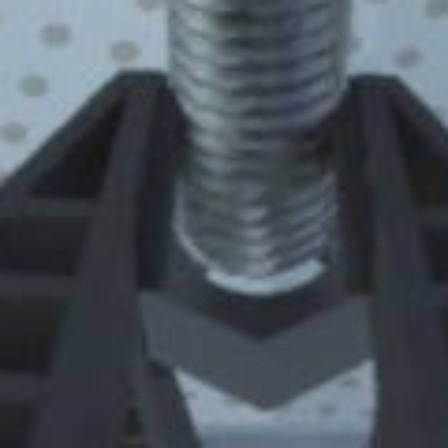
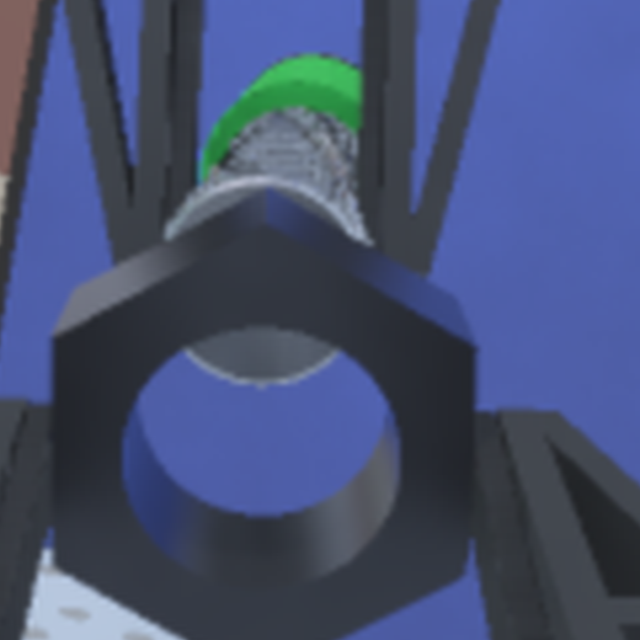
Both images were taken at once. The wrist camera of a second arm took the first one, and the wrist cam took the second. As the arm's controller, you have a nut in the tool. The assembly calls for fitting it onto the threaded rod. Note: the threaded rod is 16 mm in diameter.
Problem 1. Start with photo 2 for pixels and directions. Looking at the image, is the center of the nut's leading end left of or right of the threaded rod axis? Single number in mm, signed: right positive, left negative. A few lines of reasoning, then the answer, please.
Leading end at (262, 399), threaded rod at (261, 283)
Gap along the axis ≈ 8.2 mm
Pushed straight on, it lands at (269, 371)
Its miss has a component of 8.6 px right
Scale that way ≈ 13.9 px/mm
Offset = 8.6 / 13.9 = 0.6 mm
So: 0.6
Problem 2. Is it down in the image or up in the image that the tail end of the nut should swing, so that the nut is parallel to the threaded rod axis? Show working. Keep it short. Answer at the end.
Leading end at (262, 399)
10 mm back along its center line: (261, 443)
If it were straight, that would be at (253, 437)
The difference has a component of 6.7 px down in the image
At about 15.32 px/mm, that's 6.7 / 15.32 = 0.4 mm
Its tail end leans asin(0.4 / 10) = 2° that way, so its leading end points up in the image
So: up
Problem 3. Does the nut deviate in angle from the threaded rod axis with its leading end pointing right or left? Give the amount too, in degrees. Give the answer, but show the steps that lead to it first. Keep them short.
Leading end at (262, 399)
10 mm back along its center line: (261, 443)
If it were straight, that would be at (253, 437)
The difference has a component of 8.5 px right
At about 16.05 px/mm, that's 8.5 / 16.05 = 0.5 mm
Its tail end leans asin(0.5 / 10) = 3° that way, so its leading end points left
So: 3 degrees left
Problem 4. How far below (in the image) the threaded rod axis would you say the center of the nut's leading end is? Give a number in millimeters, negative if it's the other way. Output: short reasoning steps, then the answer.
Leading end at (262, 399), threaded rod at (261, 283)
Gap along the axis ≈ 8.2 mm
Pushed straight on, it lands at (269, 371)
Its miss has a component of 88.4 px down in the image
Scale that way ≈ 13.54 px/mm
Offset = 88.4 / 13.54 = 6.5 mm
So: 6.5
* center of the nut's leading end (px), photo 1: (262, 230)
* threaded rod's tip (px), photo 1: (255, 223)
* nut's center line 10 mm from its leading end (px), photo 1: (265, 285)
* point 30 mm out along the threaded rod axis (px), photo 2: (228, 378)
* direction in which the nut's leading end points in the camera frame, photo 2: [0.00, -0.04, 1.00]
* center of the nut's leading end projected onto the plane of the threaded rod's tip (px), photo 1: (263, 177)
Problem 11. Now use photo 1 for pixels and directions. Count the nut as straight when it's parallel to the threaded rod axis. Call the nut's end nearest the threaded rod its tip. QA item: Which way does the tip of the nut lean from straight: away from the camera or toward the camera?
The tip leans 2° toward the camera.
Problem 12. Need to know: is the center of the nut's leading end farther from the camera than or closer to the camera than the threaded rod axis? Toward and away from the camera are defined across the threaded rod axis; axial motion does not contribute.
farther
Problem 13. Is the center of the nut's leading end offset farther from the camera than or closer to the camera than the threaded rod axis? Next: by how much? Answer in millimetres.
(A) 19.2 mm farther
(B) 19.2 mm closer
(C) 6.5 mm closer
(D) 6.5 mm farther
D
